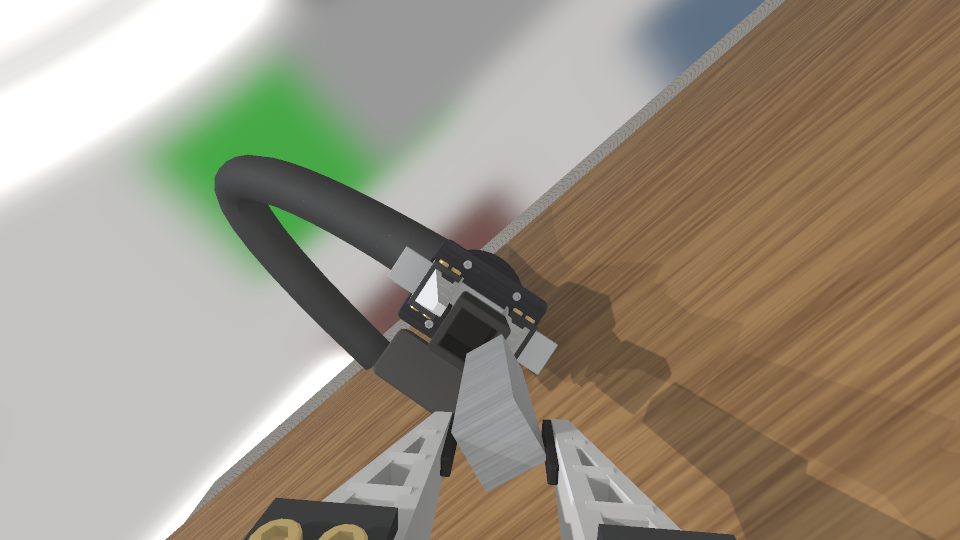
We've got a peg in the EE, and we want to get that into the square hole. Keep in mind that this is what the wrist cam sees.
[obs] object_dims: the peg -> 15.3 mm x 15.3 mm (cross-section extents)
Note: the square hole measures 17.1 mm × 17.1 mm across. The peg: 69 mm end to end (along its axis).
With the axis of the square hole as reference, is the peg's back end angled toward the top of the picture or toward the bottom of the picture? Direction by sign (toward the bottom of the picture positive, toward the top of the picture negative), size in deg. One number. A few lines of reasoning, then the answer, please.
Tip at (494, 361)
50 mm back along its center line: (497, 411)
If it were straight, that would be at (499, 405)
The difference has a component of 5.9 px toward the bottom of the picture
At about 3.82 px/mm, that's 5.9 / 3.82 = 1.5 mm
Its back end leans asin(1.5 / 50) = 2° that way, so its tip points toward the top of the picture
=> 2
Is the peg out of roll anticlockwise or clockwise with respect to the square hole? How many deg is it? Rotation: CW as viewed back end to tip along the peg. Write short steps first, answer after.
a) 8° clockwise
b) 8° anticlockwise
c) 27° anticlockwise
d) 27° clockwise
Across its tip, its midline runs from (476, 371) to (511, 351)
Matched to the square hole, that would run from (483, 377) to (505, 344)
So it's rolled about 27° clockwise
=> d
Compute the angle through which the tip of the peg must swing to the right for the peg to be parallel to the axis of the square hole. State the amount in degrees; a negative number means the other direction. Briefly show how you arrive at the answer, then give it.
Tip at (494, 361)
50 mm back along its center line: (497, 411)
If it were straight, that would be at (499, 405)
The difference has a component of 1.5 px to the left
At about 3.86 px/mm, that's 1.5 / 3.86 = 0.4 mm
Its back end leans asin(0.4 / 50) = 0° that way
=> 0
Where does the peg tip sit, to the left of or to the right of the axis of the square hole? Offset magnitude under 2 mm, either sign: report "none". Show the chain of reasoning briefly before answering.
Tip at (494, 361), square hole at (469, 338)
Gap along the axis ≈ 5.8 mm
Pushed straight in, it lands at (493, 357)
Its miss has a component of 24.7 px to the right
Scale that way ≈ 2.56 px/mm
Offset = 24.7 / 2.56 = 9.6 mm
=> right
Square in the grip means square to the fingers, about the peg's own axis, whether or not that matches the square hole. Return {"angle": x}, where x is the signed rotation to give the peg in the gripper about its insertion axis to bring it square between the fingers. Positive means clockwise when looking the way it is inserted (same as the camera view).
{"angle": 32}
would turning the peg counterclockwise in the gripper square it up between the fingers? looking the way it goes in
no
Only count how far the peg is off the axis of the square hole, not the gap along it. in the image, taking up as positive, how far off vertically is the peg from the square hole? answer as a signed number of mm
-7.4 mm
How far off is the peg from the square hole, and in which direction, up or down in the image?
7.4 mm down
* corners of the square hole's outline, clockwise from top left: (462, 308), (499, 332), (475, 369), (438, 345)
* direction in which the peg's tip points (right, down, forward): [0.01, -0.06, 1.00]
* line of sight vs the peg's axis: 15°
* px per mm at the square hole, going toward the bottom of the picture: 2.6
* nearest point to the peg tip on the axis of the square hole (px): (468, 341)
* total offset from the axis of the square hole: 12.2 mm
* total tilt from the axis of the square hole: 2°
